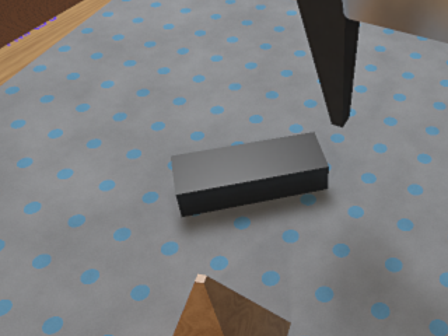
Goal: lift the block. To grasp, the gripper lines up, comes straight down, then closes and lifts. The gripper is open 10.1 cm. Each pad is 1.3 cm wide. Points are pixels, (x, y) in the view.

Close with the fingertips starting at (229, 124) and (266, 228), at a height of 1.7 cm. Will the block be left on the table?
No.
